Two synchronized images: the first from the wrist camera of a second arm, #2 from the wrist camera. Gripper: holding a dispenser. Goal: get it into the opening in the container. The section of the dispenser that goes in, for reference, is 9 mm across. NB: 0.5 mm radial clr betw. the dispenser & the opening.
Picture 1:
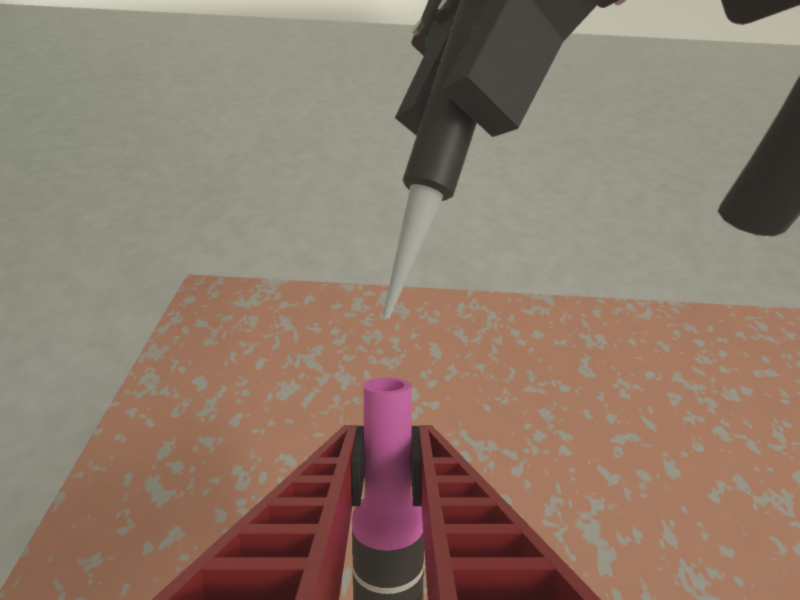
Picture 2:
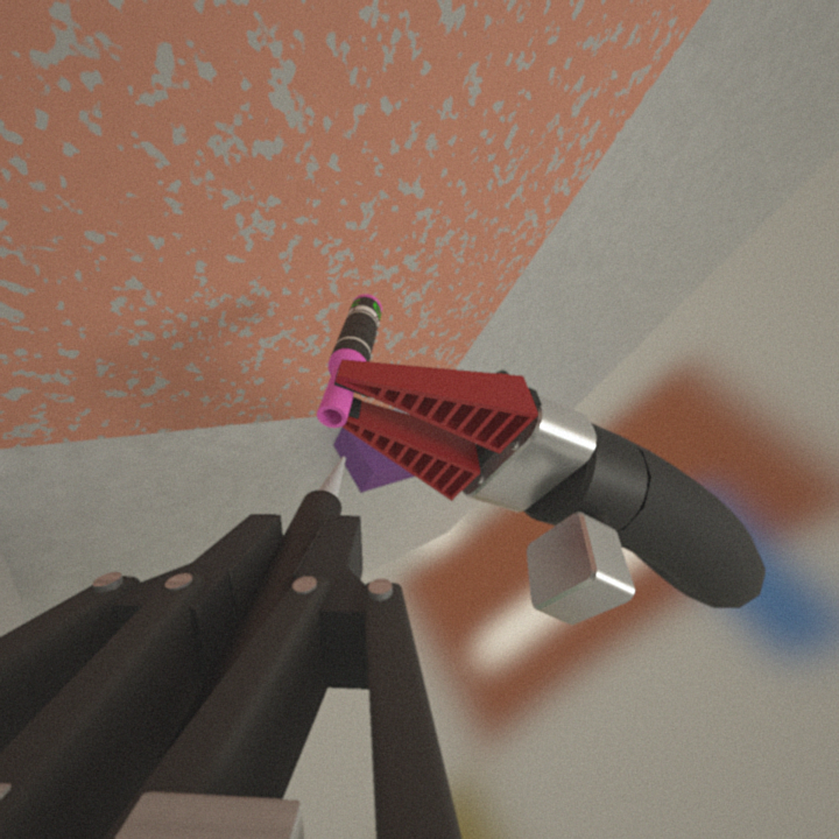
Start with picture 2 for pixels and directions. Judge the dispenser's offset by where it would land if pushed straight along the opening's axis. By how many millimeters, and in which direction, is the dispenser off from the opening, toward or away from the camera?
1.4 mm away from the camera
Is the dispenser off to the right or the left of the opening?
It's off to the right.
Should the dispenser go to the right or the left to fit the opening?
It should go to the left.
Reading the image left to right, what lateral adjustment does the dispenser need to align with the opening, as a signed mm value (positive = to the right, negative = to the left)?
-10.2 mm
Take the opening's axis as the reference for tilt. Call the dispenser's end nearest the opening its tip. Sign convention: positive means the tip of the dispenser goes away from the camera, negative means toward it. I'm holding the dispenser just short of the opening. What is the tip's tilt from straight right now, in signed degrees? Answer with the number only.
19
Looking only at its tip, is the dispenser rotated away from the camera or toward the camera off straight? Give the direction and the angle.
Away from the camera, 19°
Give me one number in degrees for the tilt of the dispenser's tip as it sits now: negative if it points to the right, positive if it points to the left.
-6°
